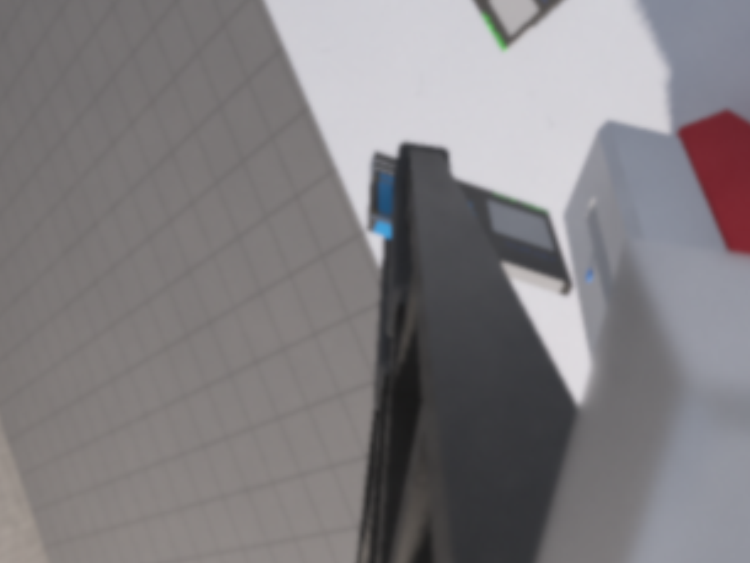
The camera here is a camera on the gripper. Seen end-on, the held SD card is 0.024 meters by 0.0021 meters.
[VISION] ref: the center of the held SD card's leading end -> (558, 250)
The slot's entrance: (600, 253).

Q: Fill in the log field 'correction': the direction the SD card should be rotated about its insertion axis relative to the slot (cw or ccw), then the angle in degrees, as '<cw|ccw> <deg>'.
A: cw 8.6

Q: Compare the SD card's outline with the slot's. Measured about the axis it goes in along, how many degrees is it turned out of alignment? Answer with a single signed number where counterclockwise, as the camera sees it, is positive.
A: +8.6 degrees

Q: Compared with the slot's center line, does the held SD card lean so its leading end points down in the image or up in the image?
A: down

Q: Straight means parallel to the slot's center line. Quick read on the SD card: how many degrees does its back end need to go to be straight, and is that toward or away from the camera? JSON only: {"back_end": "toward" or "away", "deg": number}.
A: {"back_end": "away", "deg": 3.6}
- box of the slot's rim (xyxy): [585, 197, 617, 317]
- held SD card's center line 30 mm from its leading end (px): (383, 191)
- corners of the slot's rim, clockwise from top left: (593, 197), (617, 297), (608, 317), (585, 215)
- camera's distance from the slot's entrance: 15.5 cm
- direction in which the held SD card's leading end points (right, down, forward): [0.93, 0.33, 0.17]
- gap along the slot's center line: 7 mm
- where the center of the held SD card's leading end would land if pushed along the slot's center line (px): (597, 259)
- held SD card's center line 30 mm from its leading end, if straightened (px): (376, 210)
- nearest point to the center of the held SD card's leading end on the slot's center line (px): (560, 244)
